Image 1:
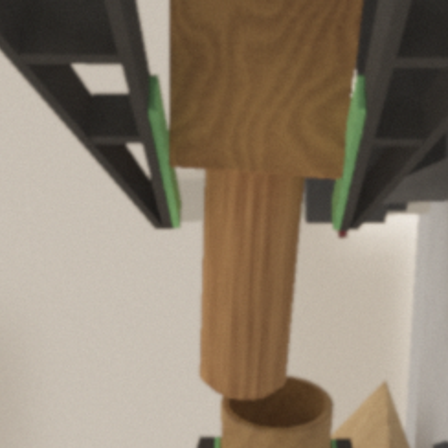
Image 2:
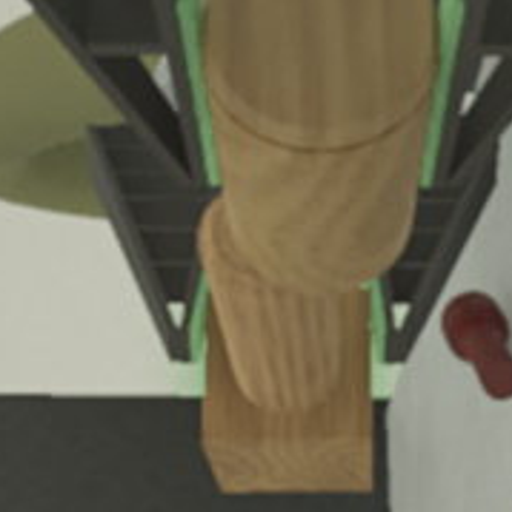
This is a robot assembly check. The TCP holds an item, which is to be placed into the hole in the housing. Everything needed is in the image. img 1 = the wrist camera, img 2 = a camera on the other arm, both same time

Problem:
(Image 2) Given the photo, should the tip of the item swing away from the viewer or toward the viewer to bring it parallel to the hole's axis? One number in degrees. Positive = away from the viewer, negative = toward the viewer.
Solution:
-3.5

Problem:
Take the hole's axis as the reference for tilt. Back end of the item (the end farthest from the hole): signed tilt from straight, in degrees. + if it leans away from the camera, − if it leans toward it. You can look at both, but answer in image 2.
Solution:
-3.5°

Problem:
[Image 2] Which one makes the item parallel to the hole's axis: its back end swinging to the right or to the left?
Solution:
left
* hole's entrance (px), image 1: [277, 401]
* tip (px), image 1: [242, 383]
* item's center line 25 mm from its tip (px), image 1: [249, 264]
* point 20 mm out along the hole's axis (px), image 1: [280, 311]
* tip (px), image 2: [264, 230]
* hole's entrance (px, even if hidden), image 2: [320, 210]
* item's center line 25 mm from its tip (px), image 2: [279, 313]
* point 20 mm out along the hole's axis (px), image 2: [320, 274]
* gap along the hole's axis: 3.3 mm
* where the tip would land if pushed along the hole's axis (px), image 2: [263, 218]
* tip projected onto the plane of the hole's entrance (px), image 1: [242, 397]

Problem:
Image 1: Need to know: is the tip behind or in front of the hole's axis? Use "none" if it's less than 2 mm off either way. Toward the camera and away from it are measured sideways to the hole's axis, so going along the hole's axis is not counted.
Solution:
none
